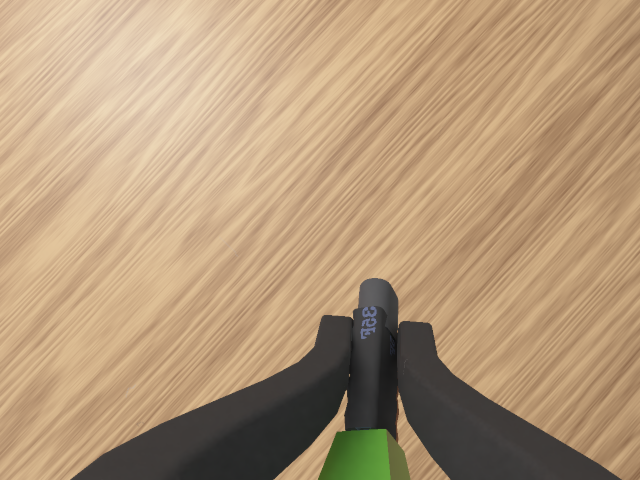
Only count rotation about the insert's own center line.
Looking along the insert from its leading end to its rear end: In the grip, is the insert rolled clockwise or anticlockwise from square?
clockwise
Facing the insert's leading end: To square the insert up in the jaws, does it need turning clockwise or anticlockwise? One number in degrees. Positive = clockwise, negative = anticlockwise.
-21
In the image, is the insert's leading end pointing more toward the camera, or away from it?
away
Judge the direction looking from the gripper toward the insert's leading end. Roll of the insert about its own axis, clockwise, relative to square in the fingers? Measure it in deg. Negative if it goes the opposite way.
-21
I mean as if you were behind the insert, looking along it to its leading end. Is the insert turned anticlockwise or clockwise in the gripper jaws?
anticlockwise
